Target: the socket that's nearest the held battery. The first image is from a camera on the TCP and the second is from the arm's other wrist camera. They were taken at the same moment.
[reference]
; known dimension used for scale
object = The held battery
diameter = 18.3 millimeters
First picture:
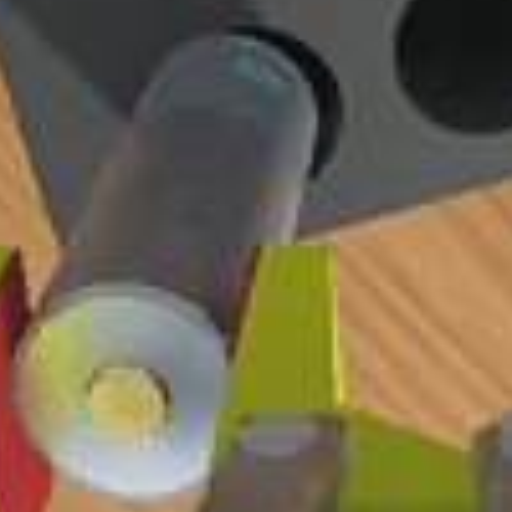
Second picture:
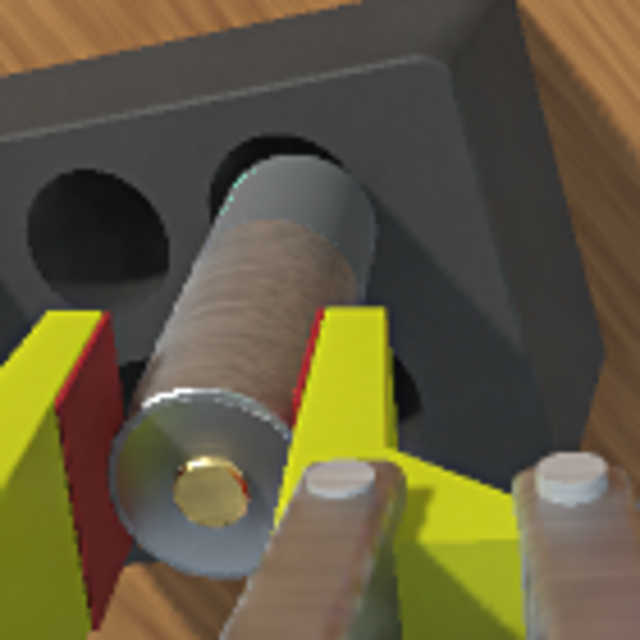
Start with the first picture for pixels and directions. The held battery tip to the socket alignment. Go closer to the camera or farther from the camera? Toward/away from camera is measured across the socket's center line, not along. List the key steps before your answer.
The first picture: tip at [229, 117], socket at [252, 115]
The second picture: tip at [299, 227], socket at [285, 211]
Let g be the gap along the axis, d the offset away from the first picture's camera, and s the offset to the right in the first picture
s ≈ -2.4 mm
In the first picture it looks -0.2 mm out along the axis: 0.3 g + 0.95 d + 0.02 s = -0.2
In the second picture it looks 0.4 mm out along the axis: 0.44 g - 0.63 d + 0.64 s = 0.4
Solving: g = 2.9 mm, d = -1.1 mm
Answer: Farther

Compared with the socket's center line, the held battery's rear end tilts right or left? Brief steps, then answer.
Tip at [229, 117]
50 mm back along its center line: [158, 315]
If it were straight, that would be at [257, 302]
The difference has a component of 100.0 px left
At about 12.33 px/mm, that's 100.0 / 12.33 = 8.1 mm
Its rear end leans asin(8.1 / 50) = 9° that way, so its tip points right
Answer: Left
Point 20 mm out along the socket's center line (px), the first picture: [263, 177]
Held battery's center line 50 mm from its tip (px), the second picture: [237, 411]
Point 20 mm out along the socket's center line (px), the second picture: [234, 274]
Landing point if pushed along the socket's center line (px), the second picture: [305, 219]
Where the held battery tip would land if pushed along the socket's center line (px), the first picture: [228, 109]
